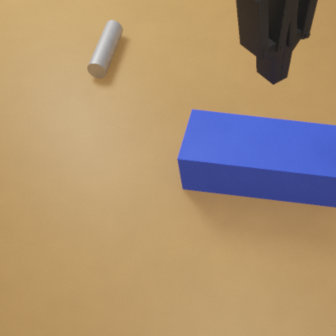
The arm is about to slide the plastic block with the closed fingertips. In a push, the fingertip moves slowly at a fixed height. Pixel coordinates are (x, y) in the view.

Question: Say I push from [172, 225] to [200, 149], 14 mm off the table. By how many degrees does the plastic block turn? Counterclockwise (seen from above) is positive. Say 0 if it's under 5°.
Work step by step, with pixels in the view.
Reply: In the view, it goes mostly up.
The center of mass is at [263, 158]. Projected to the push's height, it's at [263, 163].
The push's line passes left of the center of mass.
Pushing up, left of the center of mass, turns it clockwise.
Answer: -34
